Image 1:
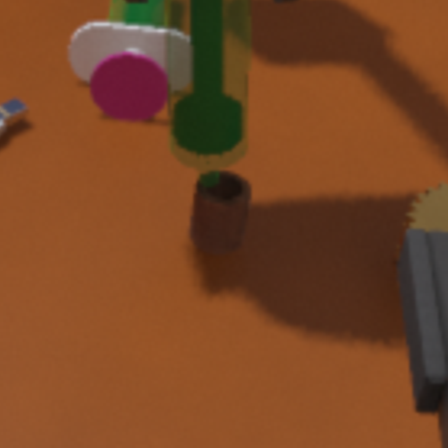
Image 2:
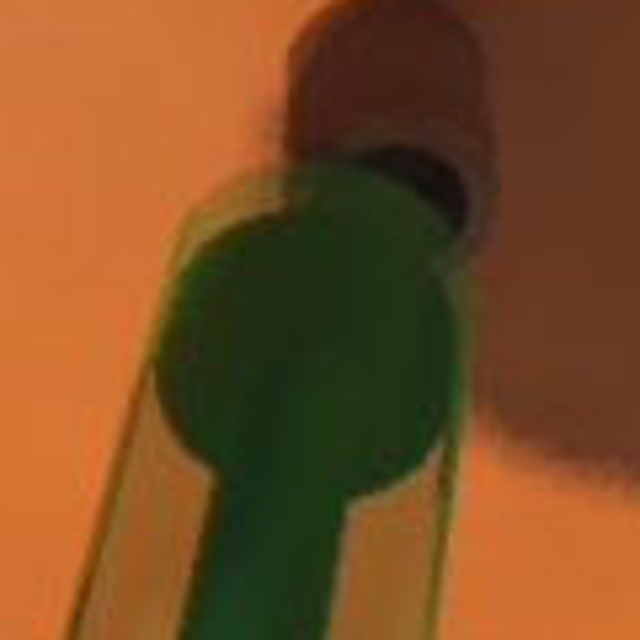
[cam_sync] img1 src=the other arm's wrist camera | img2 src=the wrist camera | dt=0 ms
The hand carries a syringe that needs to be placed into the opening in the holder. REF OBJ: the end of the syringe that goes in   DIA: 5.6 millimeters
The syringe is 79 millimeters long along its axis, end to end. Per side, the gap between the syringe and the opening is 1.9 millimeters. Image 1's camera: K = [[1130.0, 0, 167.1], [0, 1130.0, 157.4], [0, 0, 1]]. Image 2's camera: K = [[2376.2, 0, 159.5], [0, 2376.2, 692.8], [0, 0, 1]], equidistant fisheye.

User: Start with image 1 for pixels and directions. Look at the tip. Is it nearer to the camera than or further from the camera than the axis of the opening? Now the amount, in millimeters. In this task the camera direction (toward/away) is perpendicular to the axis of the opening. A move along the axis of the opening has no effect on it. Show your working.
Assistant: Image 1: tip at (208, 181), opening at (224, 186)
Image 2: tip at (341, 183), opening at (394, 206)
Let g be the gap along the axis, d the offset away from image 1's camera, and s the offset to the right in image 1
s ≈ -3.9 mm
In image 1 it looks 0.8 mm out along the axis: 0.78 g + 0.62 d + 0.01 s = 0.8
In image 2 it looks -1.6 mm out along the axis: 0.57 g - 0.75 d + 0.34 s = -1.6
Solving: g = 0.5 mm, d = 0.7 mm
Final answer: 0.7 mm further

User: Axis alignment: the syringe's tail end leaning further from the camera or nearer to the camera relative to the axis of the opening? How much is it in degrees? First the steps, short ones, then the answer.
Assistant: Tip at (208, 181)
30 mm back along its center line: (207, 79)
If it were straight, that would be at (224, 77)
The difference has a component of 3.5 px nearer to the camera
At about 2.46 px/mm, that's 3.5 / 2.46 = 1.4 mm
Its tail end leans asin(1.4 / 30) = 3° that way, so its tip points further from the camera
Final answer: 3° nearer
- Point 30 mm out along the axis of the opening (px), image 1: (240, 83)
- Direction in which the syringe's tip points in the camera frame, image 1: [0.03, 0.77, 0.64]
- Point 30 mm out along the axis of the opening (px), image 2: (413, 530)
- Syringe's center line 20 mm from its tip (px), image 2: (301, 385)
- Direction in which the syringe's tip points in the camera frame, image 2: [0.17, -0.72, 0.67]
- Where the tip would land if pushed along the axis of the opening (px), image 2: (340, 179)
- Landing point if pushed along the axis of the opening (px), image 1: (208, 182)

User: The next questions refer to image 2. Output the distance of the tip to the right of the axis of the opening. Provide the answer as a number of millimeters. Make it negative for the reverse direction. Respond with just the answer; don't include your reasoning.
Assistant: -3.2
